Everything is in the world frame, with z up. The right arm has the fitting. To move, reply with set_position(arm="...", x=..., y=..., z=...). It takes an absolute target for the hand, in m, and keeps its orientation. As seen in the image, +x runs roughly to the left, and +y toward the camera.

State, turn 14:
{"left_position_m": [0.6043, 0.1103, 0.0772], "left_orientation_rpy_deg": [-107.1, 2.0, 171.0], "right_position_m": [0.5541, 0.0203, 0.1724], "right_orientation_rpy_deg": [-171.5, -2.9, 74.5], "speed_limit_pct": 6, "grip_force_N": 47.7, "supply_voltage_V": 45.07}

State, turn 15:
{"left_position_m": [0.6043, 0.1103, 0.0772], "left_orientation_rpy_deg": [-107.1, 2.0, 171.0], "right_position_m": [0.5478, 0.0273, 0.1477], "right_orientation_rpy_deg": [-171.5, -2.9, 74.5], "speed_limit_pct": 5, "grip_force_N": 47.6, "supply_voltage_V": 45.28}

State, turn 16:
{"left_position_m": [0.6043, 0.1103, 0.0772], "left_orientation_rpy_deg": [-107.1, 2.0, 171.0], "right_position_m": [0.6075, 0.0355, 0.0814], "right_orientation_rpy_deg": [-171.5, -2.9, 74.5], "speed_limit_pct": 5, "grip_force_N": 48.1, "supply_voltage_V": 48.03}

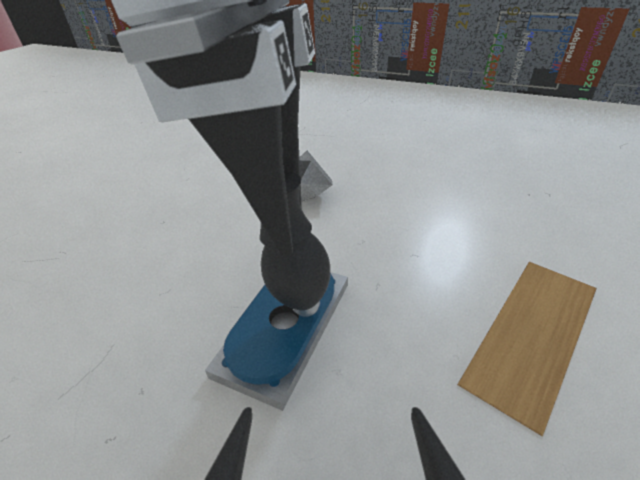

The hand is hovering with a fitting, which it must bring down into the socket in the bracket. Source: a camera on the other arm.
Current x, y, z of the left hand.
[0.6043, 0.1103, 0.0772]
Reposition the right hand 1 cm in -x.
set_position(arm="right", x=0.5975, y=0.0355, z=0.0814)
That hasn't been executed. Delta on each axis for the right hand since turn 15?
[0.0597, 0.0082, -0.0663]
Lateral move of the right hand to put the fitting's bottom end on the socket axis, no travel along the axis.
set_position(arm="right", x=0.6194, y=0.0359, z=0.0814)
